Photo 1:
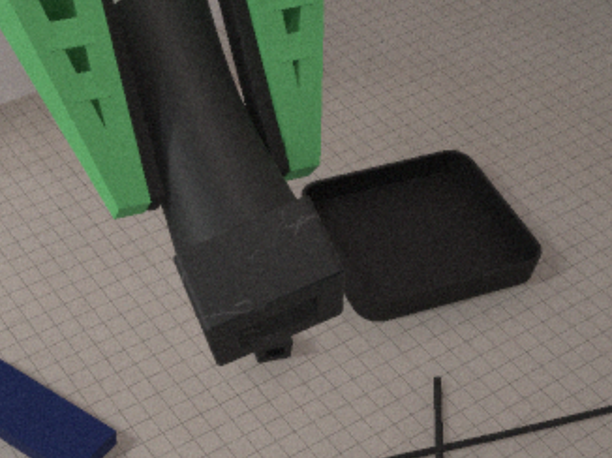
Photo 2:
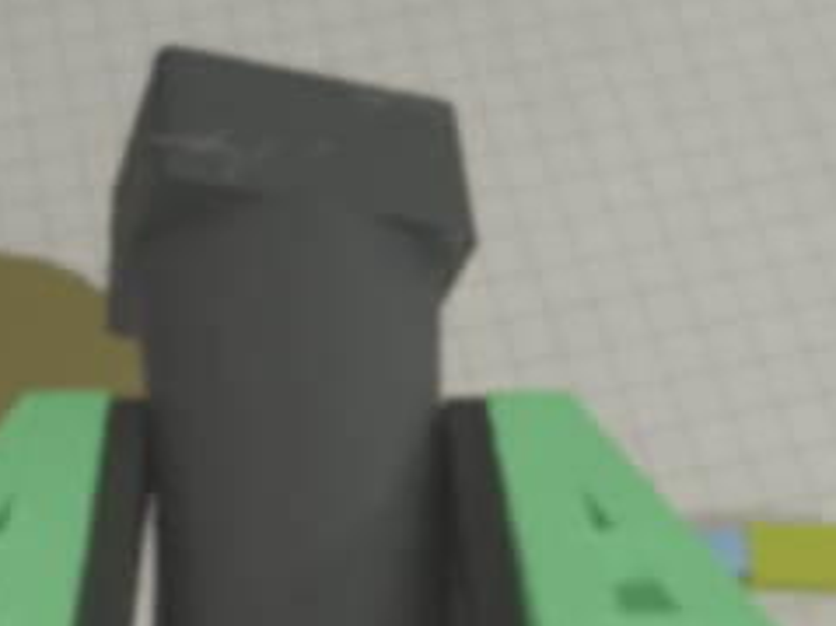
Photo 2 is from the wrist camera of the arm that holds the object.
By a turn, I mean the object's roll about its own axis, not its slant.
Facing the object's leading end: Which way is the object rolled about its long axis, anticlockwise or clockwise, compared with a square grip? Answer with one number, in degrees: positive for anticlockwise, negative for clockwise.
18
